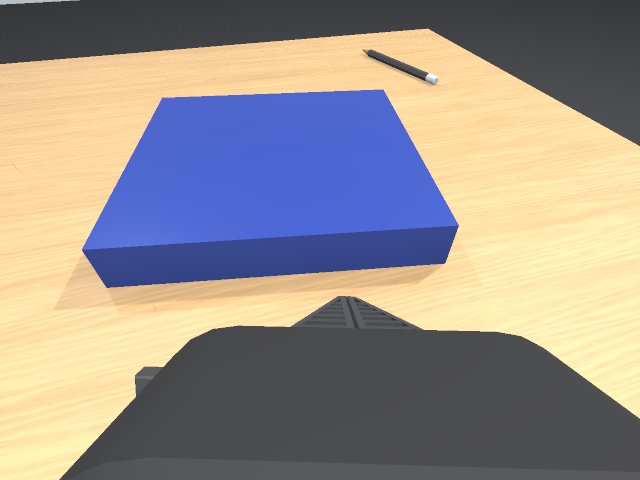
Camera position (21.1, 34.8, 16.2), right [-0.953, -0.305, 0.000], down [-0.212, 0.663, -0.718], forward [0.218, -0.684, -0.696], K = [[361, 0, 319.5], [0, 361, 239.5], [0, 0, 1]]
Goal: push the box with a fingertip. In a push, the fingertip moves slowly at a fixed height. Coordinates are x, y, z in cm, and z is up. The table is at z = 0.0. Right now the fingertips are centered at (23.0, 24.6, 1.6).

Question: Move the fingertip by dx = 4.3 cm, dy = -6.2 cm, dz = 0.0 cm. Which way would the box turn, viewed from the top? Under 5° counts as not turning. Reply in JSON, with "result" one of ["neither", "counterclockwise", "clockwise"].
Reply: {"result": "neither"}

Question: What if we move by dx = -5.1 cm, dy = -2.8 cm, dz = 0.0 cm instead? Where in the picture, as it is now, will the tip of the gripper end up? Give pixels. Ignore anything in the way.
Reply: (456, 288)

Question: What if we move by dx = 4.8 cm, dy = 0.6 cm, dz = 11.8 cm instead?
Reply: (194, 30)

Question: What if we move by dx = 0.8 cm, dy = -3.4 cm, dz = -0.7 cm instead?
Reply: (346, 264)
